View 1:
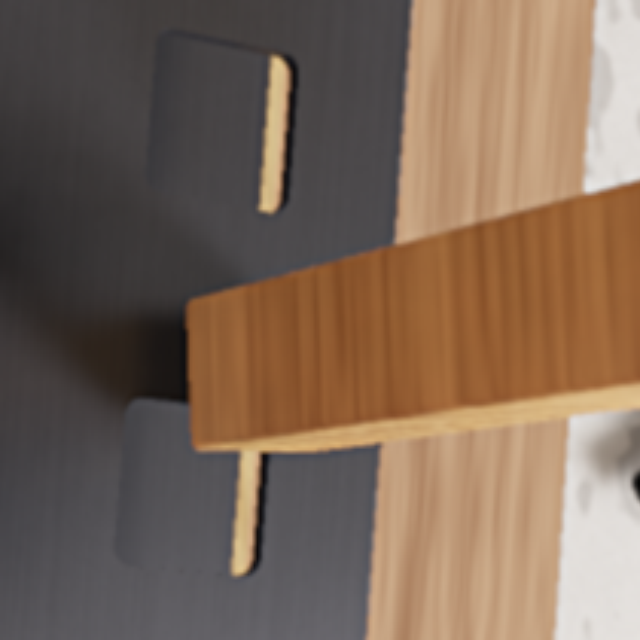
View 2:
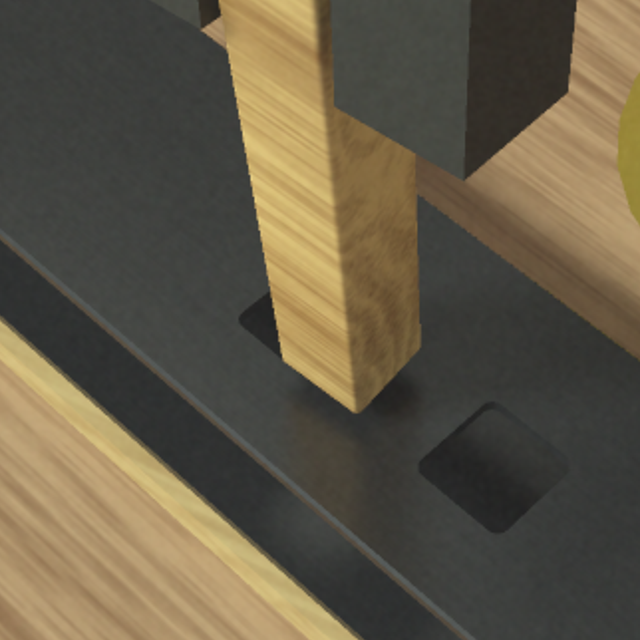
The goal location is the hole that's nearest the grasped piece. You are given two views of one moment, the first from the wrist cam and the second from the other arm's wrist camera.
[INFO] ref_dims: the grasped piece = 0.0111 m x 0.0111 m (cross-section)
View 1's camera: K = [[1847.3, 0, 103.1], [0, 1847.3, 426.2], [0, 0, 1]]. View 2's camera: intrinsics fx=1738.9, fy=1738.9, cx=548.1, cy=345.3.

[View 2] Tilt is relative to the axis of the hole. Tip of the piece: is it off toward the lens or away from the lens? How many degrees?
Away from the lens, 7°
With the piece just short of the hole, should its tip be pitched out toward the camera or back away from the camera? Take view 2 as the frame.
Out toward the camera
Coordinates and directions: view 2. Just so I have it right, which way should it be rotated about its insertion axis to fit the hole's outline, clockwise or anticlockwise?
Clockwise
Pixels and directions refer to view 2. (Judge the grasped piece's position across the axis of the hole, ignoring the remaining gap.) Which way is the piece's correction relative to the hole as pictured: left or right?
Left
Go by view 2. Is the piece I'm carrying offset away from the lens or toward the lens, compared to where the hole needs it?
It's offset toward the lens.
